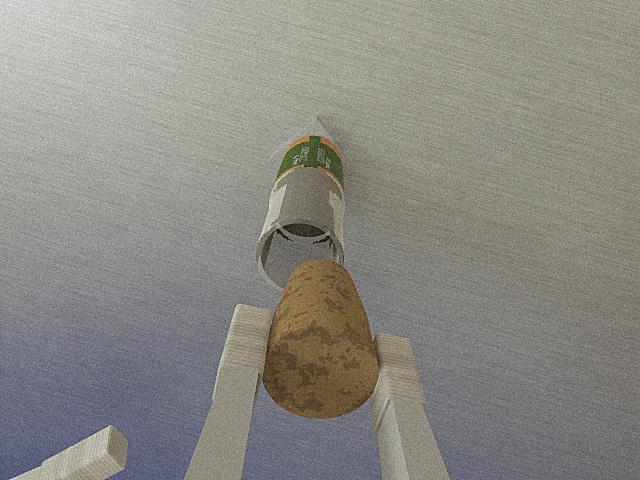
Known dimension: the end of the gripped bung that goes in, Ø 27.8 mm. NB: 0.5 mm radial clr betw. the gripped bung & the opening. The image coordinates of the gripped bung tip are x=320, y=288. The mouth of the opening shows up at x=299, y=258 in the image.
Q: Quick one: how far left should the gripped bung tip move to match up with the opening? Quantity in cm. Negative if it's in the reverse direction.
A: 0.80
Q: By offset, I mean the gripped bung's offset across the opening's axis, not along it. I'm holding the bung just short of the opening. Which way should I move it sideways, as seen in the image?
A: Left.
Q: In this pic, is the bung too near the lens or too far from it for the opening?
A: Too near
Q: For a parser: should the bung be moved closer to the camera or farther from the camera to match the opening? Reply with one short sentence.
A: It should be moved farther from the camera.
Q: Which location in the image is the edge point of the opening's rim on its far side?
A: x=296, y=292
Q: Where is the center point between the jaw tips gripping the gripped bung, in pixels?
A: x=320, y=338
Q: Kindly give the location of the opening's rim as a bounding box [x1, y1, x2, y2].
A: [261, 223, 338, 292]
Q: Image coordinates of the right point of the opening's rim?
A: x=338, y=262
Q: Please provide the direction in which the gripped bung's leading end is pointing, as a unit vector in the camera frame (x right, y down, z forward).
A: [0.00, -0.43, 0.90]
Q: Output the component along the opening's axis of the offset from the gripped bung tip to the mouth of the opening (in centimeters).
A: 2.30
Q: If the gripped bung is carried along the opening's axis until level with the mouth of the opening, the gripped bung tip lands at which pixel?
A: x=321, y=256
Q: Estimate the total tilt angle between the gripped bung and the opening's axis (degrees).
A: 2
